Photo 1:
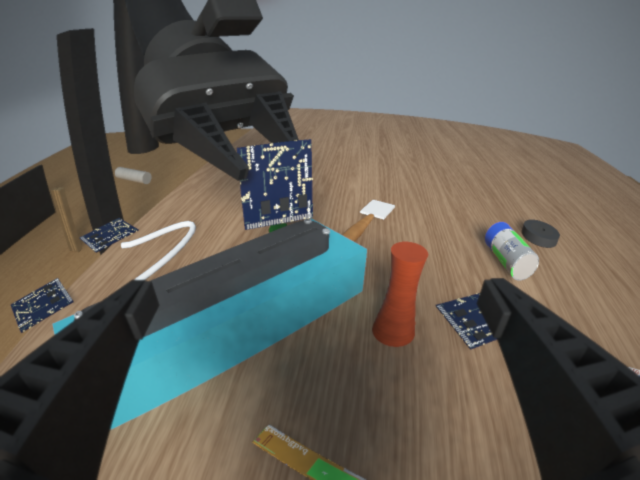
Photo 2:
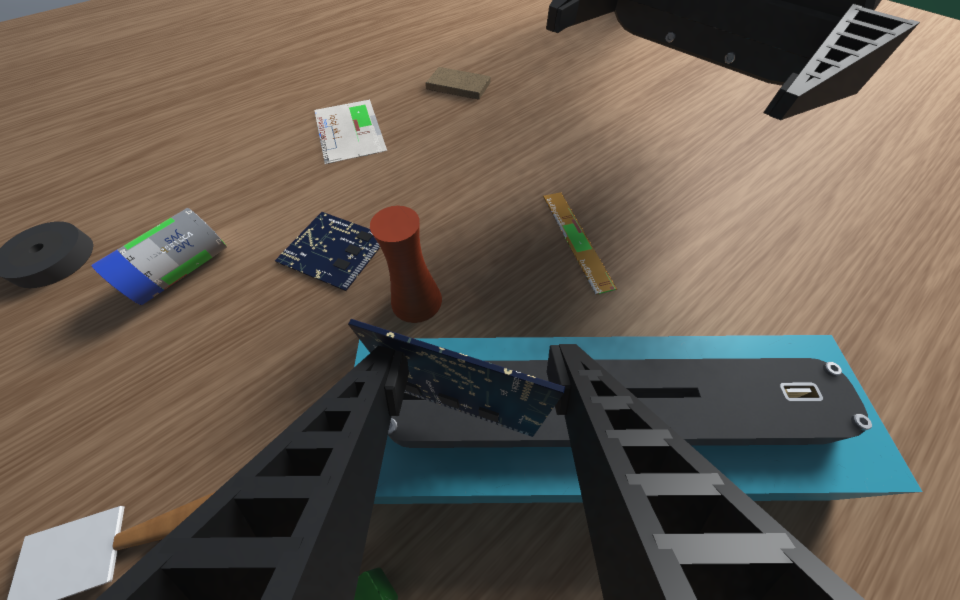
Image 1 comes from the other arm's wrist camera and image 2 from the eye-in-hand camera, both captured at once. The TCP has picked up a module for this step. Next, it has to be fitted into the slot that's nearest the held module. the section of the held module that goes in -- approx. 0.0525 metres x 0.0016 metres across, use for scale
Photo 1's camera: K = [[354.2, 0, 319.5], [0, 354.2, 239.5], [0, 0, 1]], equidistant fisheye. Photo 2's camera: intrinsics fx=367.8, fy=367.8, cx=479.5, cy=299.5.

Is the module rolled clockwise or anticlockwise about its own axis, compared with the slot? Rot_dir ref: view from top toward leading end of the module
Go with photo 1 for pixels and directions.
Clockwise

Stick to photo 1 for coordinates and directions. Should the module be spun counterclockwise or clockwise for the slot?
Counterclockwise

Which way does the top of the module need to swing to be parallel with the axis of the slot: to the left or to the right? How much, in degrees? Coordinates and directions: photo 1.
Right, 2°

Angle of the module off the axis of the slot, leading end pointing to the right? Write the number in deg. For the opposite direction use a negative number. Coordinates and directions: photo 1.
2

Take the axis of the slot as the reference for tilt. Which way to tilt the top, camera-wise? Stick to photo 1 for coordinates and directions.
Toward the camera.

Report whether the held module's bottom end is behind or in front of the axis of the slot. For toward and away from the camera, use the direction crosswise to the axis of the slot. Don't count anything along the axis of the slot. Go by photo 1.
Behind

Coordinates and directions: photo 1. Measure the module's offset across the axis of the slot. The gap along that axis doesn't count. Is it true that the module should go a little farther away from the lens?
No

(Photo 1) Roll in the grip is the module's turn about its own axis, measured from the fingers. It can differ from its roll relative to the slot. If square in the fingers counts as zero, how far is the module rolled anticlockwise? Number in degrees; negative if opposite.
-19
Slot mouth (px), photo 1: (289, 239)
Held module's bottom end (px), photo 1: (279, 223)
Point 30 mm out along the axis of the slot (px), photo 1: (288, 202)
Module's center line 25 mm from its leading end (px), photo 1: (277, 191)
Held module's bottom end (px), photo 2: (464, 411)
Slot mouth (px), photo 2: (462, 394)
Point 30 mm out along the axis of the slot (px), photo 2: (458, 366)
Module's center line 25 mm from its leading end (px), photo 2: (460, 393)
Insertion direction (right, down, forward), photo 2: [0.01, 0.54, 0.84]
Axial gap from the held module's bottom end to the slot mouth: 0.0102 m
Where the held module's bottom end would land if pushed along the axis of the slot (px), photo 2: (465, 418)
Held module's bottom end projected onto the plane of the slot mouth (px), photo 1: (280, 235)
